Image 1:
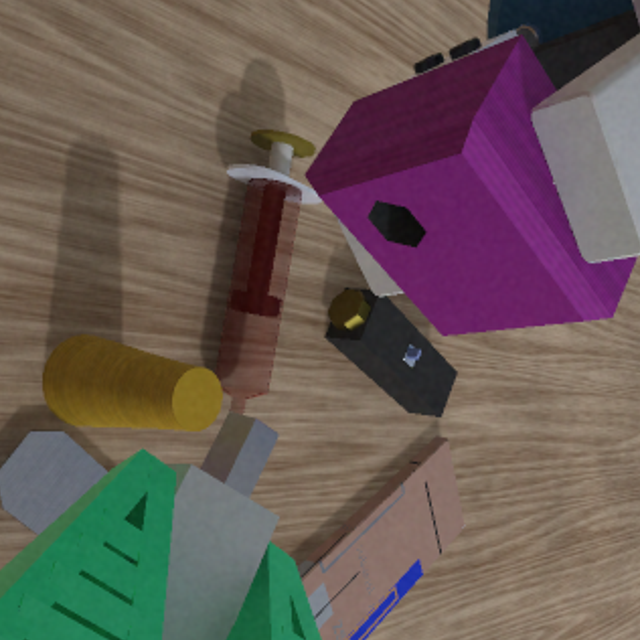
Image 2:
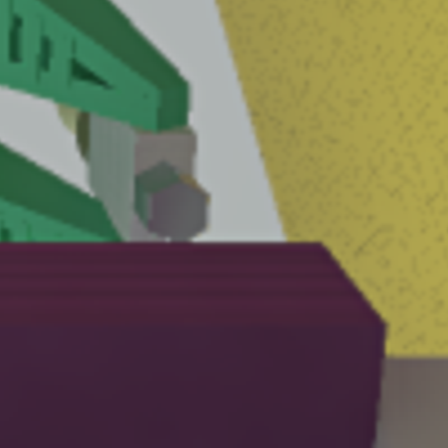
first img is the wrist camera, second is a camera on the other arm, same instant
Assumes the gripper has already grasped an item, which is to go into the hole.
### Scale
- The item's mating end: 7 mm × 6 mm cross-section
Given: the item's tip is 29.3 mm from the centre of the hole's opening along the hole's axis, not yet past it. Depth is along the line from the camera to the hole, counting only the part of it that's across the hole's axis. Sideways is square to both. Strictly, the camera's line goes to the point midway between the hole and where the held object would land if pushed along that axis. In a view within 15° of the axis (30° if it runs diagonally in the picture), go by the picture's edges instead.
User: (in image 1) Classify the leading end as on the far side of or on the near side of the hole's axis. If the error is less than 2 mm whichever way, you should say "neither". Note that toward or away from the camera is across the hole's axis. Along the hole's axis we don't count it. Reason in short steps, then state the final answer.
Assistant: Image 1: leading end at (253, 426), hole at (396, 224)
Image 2: leading end at (178, 213), hole at (170, 340)
Let g be the gap along the axis, d the offset away from image 1's camera, and s the offset to the right in image 1
s ≈ -2.4 mm
In image 1 it looks 27.4 mm out along the axis: 0.82 g + 0.57 d + 0.01 s = 27.4
In image 2 it looks 10.9 mm out along the axis: 0.47 g - 0.7 d - 0.53 s = 10.9
Solving: g = 29.3 mm, d = 5.9 mm
So: Far side

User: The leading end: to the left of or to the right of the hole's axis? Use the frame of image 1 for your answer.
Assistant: Left

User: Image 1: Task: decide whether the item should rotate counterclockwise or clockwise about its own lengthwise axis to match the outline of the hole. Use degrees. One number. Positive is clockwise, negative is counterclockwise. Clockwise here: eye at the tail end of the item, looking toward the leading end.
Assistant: 1

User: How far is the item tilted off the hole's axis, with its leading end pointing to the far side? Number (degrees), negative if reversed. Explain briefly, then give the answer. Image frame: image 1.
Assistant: If it were straight, the item would be seen about 71° from end-on
It's seen about 74° from end-on
Its tail end leans 74 - 71 = 3° to the far side, so its leading end points to the near side
So: -3
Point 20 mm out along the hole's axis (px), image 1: (321, 353)
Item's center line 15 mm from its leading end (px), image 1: (193, 549)
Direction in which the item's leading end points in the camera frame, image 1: [0.34, -0.86, 0.37]
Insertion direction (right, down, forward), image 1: [0.40, -0.81, 0.43]
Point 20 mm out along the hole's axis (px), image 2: (129, 241)
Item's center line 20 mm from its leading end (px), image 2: (143, 165)
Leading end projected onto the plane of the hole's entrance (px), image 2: (252, 350)
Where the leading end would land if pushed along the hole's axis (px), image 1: (366, 237)
